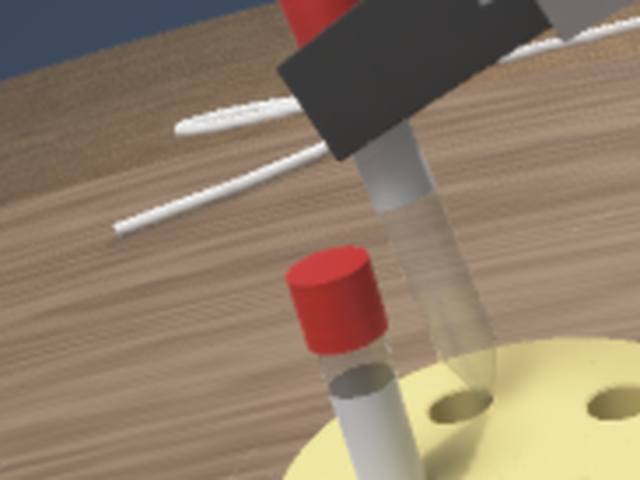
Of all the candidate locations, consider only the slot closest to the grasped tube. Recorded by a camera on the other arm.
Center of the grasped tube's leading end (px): (488, 395)
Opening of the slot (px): (458, 404)
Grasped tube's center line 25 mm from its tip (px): (444, 290)
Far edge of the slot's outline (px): (455, 390)
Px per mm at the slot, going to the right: 4.6
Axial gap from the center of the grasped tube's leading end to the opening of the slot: 2.6 mm
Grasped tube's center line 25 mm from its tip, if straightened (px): (461, 290)
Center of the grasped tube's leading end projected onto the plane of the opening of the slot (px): (491, 405)
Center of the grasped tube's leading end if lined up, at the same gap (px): (455, 394)
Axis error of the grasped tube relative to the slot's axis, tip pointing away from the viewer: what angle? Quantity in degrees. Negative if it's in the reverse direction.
-8
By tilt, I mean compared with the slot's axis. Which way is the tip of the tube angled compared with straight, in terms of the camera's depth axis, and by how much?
Toward the camera, 8°
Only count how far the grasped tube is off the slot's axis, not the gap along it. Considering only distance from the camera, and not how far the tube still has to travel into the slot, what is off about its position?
It is too close to the camera
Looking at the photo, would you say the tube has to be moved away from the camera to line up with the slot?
Yes
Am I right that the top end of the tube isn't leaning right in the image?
Yes
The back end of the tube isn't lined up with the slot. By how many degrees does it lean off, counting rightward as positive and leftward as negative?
-8°
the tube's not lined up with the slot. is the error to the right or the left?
to the right
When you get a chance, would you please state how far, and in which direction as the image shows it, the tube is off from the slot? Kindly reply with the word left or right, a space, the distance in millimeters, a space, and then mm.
right 6.7 mm
